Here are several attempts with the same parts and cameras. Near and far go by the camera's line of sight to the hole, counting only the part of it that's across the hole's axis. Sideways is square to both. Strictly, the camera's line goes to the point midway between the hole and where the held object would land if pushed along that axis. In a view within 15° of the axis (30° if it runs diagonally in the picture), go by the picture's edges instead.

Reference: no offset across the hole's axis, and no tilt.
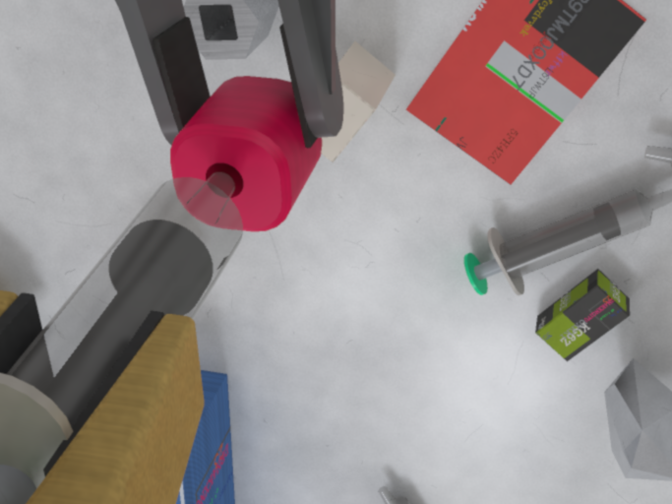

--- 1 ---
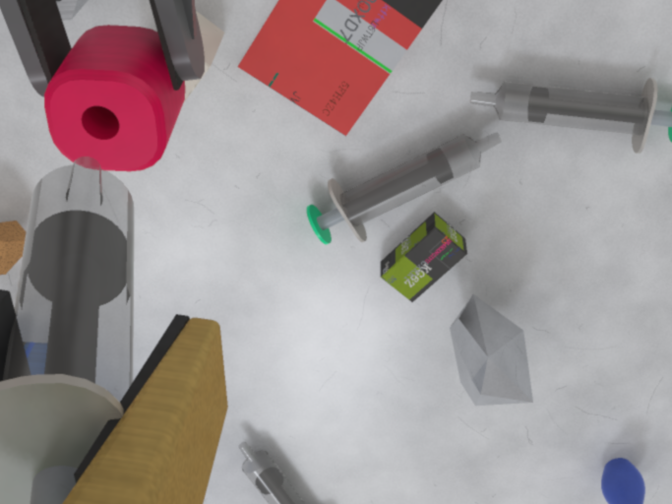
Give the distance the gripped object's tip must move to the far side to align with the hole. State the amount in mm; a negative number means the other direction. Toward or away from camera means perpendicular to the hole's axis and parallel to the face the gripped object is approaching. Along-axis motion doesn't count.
1.3
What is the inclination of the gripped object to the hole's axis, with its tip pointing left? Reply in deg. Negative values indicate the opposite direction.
10
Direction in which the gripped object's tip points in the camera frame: [-0.24, -0.63, 0.74]

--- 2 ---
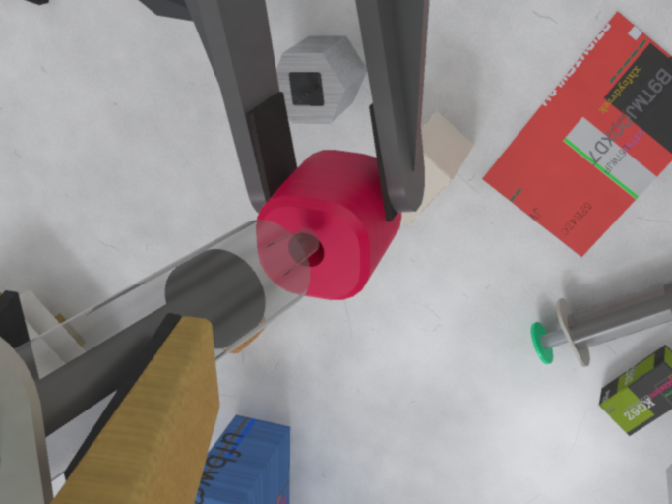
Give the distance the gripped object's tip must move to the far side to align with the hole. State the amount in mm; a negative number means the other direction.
3.9
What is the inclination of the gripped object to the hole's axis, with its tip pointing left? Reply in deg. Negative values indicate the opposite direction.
-12
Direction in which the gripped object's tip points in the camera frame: [0.38, -0.41, 0.83]

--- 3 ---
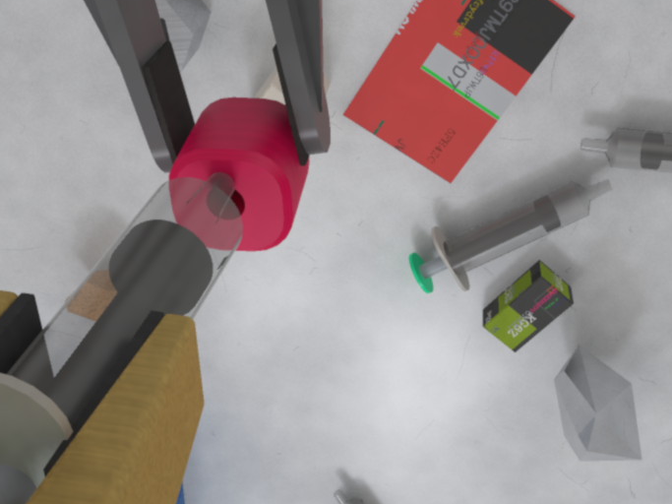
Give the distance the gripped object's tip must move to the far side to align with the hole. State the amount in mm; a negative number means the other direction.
3.7
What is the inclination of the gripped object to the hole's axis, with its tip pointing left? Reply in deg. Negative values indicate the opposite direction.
-6
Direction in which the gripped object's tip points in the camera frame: [0.14, -0.60, 0.79]

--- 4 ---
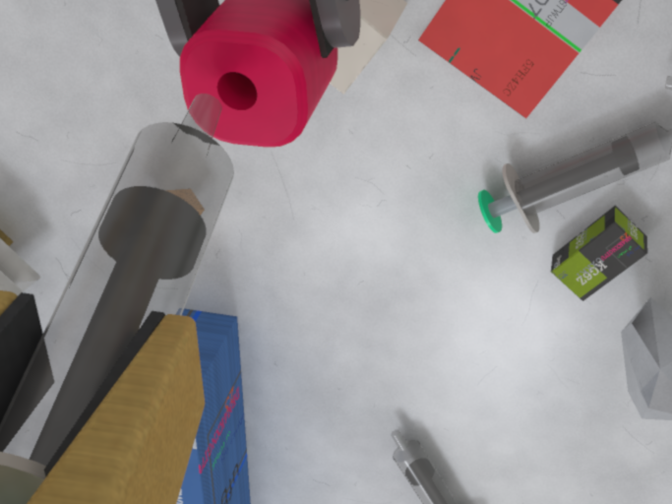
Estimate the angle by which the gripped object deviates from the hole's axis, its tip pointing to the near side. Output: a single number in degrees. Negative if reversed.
13
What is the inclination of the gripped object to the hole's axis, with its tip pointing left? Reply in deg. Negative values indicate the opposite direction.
9
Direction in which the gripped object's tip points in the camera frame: [0.15, -0.82, 0.56]

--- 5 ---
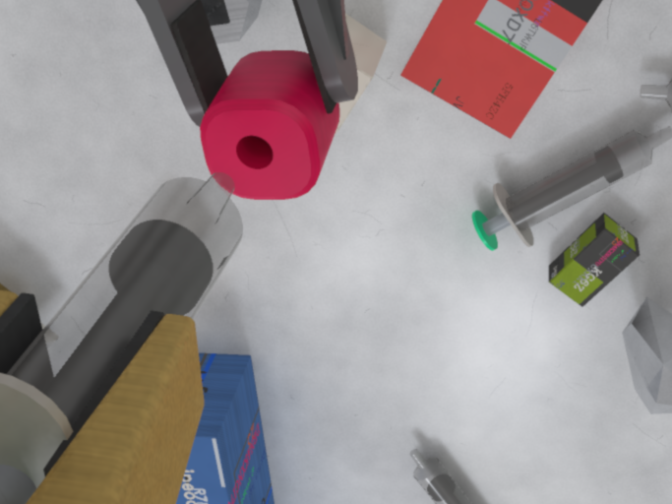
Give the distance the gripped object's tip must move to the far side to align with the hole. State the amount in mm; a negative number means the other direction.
-1.8
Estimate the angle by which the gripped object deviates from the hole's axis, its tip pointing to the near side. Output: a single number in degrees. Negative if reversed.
0
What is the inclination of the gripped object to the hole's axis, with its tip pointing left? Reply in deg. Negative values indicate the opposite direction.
-4
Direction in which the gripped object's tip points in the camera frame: [0.14, -0.60, 0.79]

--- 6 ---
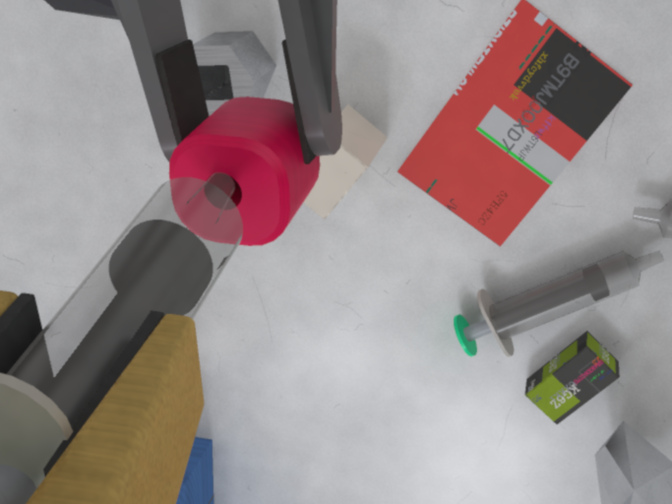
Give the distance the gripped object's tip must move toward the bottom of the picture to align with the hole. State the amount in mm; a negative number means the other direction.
1.7
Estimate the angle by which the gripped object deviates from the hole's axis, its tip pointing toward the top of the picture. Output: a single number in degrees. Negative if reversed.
6
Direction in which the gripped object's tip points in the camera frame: [0.14, -0.60, 0.79]

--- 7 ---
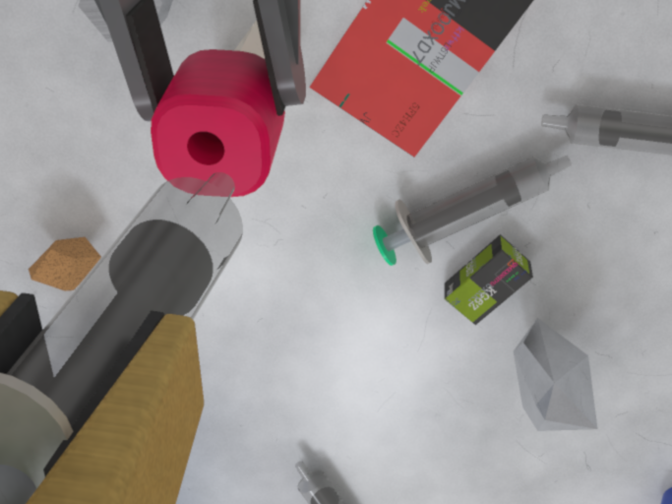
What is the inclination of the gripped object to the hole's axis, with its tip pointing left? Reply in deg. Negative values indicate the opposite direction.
-8
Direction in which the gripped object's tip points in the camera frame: [0.14, -0.60, 0.79]
